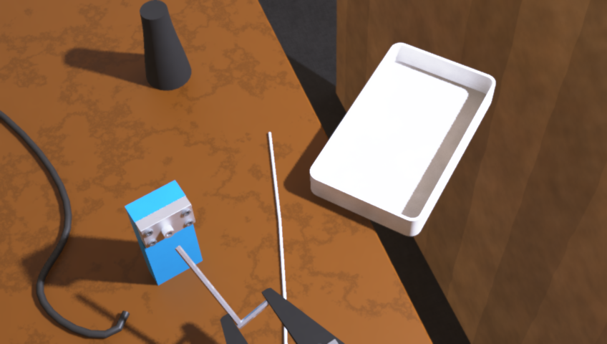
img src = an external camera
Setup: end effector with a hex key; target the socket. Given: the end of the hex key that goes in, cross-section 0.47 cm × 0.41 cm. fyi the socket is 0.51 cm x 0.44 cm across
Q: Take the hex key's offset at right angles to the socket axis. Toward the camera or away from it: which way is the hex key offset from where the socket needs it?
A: Toward
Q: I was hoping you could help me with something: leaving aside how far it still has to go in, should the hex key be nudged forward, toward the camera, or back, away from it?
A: back
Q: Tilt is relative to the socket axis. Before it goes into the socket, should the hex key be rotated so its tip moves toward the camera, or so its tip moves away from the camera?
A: It should be rotated so its tip moves away from the camera.
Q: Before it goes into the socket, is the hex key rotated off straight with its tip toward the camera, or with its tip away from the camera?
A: It's rotated with its tip toward the camera.
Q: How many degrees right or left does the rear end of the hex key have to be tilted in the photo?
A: 6° left.
